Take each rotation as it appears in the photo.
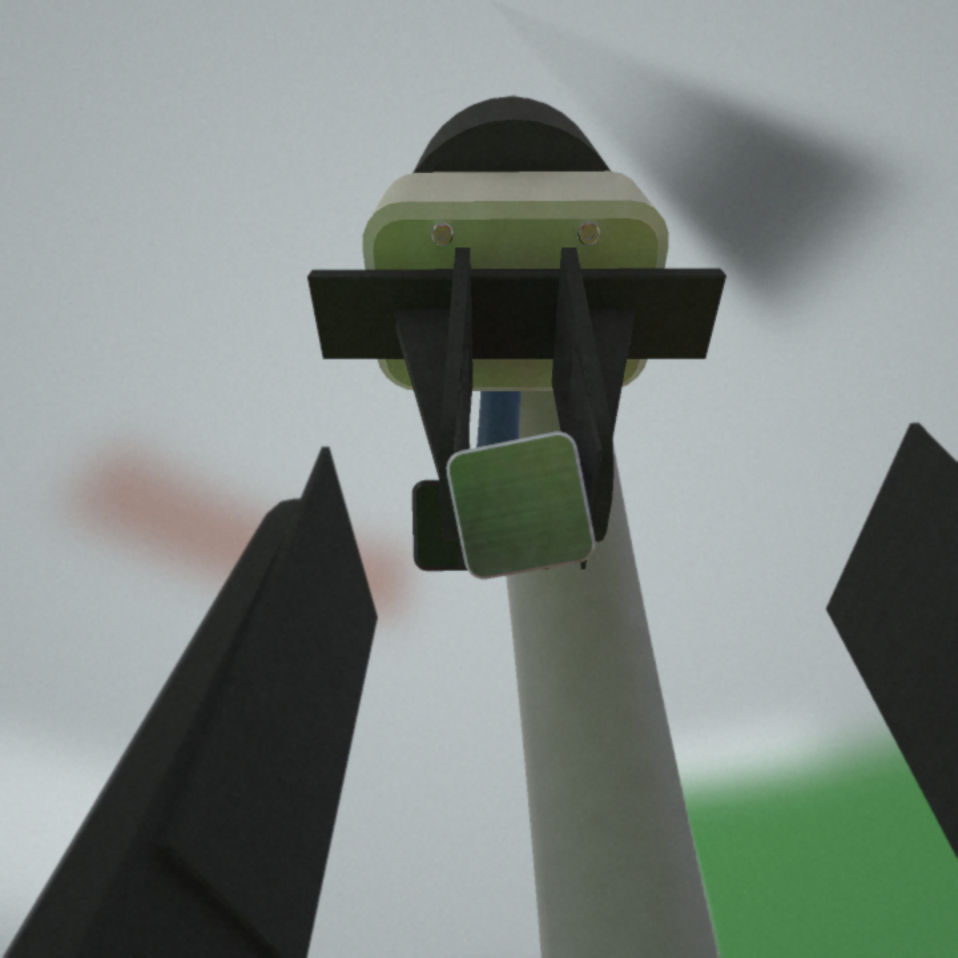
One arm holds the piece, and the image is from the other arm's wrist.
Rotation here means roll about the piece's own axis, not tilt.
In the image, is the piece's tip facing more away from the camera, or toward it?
toward
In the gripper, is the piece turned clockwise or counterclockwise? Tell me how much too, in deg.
counterclockwise, 12 degrees
